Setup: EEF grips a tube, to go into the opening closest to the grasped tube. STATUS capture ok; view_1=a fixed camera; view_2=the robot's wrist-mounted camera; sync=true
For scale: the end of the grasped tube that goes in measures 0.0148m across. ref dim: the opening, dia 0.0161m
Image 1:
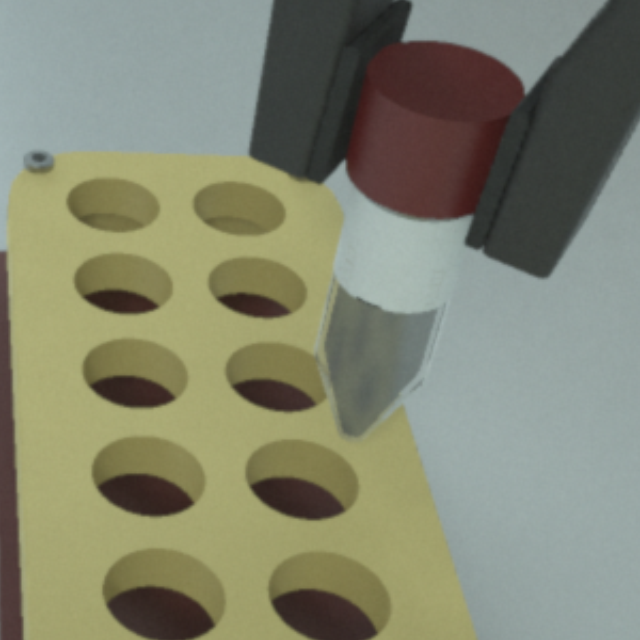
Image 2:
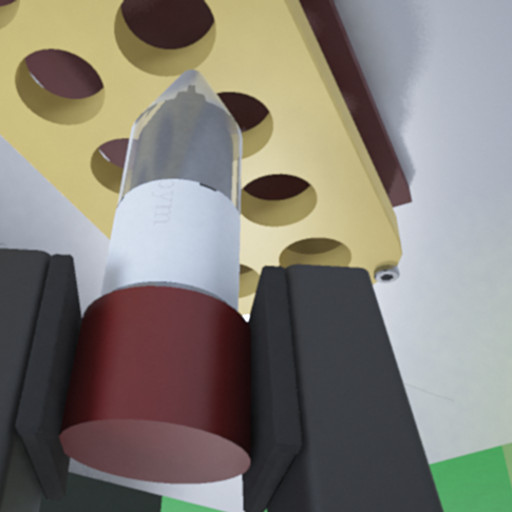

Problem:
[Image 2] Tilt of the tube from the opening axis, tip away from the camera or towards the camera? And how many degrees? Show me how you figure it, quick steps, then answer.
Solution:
If it were straight, the tube would be seen about 37° from end-on
It's seen about 37° from end-on
Its rear end leans 37 - 37 = 0°
Final answer: 0°
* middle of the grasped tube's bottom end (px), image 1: [351, 433]
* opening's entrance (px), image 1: [302, 478]
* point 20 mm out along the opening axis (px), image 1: [328, 372]
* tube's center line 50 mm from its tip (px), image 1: [435, 117]
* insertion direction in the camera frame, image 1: [-0.05, 0.76, 0.64]
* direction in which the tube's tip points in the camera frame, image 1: [-0.05, 0.76, 0.64]
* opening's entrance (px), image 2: [164, 32]
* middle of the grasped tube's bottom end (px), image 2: [192, 80]
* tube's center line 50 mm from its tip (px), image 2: [158, 404]
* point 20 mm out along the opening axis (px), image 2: [151, 117]
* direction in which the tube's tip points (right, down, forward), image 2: [0.12, -0.82, 0.55]
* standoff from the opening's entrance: 11.5 mm
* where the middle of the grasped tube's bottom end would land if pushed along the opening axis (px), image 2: [197, 34]
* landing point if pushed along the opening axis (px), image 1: [335, 493]

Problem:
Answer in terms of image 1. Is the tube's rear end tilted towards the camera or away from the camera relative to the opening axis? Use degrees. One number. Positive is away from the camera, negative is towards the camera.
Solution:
0

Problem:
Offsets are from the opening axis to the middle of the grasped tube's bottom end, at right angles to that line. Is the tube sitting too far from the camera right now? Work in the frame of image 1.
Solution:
No
